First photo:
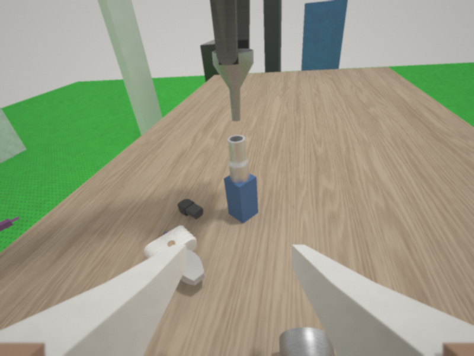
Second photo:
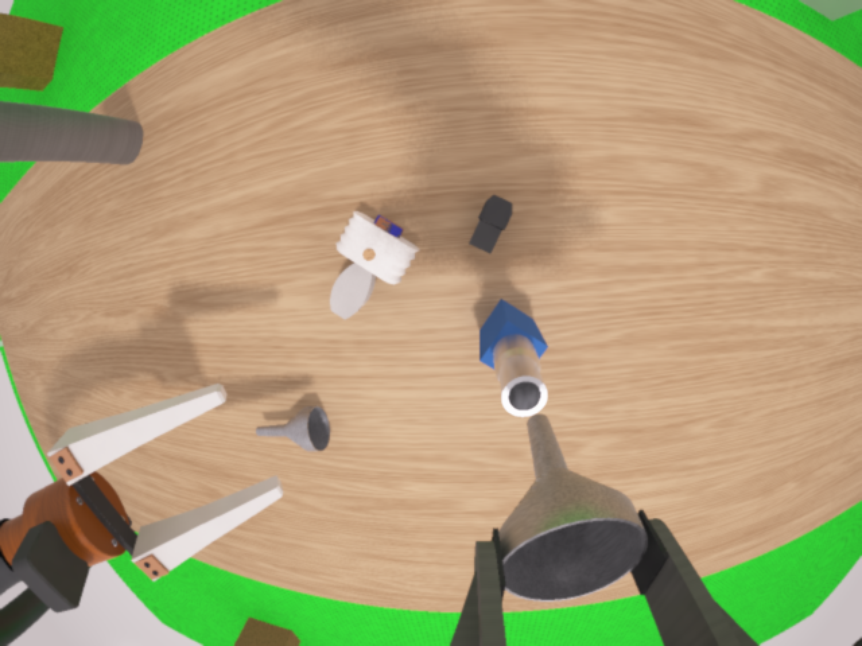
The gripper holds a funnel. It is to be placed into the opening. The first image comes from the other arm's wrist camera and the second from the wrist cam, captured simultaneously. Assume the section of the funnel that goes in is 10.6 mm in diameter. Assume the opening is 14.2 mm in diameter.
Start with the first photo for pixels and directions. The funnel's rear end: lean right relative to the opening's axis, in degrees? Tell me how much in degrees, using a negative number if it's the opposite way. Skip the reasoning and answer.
2
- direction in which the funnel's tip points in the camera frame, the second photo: [0.07, -0.31, 0.95]
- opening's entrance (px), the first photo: (236, 138)
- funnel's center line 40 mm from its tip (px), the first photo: (234, 78)
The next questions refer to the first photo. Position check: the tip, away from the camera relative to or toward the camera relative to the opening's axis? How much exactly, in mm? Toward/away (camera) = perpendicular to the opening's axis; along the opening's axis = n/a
away, 2 mm
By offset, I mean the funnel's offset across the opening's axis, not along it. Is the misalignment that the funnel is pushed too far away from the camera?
Yes
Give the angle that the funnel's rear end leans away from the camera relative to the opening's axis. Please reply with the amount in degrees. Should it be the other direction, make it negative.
1
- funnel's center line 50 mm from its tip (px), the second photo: (565, 528)
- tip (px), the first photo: (236, 119)
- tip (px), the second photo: (538, 423)
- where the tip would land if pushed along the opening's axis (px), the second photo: (531, 398)
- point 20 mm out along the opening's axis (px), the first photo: (234, 120)
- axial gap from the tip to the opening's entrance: 19 mm
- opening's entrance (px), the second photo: (524, 396)
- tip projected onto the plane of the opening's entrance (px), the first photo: (237, 137)
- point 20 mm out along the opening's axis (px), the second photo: (530, 422)
